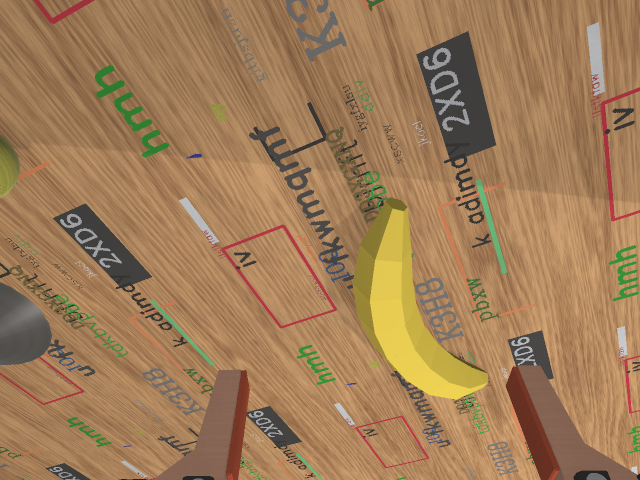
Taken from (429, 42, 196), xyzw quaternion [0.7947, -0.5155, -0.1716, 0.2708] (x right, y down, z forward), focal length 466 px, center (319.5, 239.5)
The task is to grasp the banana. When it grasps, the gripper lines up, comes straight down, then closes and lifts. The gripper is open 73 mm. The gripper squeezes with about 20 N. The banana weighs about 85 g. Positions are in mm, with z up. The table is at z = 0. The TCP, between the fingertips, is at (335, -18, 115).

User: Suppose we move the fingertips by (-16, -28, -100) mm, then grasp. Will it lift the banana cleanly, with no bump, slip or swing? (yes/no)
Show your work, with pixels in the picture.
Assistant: Open fingertips: (315, 238) and (466, 235)
Their height above the table: 15 mm
Way in: clear.
The fingers overlap it by 5 mm from their tips.
They meet a corner or a slope.
That's too steep for friction to hold.
Answer: no

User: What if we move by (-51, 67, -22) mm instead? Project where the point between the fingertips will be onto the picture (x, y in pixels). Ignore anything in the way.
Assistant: (127, 360)

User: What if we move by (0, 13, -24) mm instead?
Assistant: (334, 303)

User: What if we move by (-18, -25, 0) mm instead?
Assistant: (419, 429)

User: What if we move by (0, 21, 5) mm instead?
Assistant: (308, 372)

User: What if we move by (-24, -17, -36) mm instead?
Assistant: (377, 344)

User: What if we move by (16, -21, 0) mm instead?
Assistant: (474, 365)

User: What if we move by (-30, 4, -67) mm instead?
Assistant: (321, 283)

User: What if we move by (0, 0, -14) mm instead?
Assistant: (373, 340)
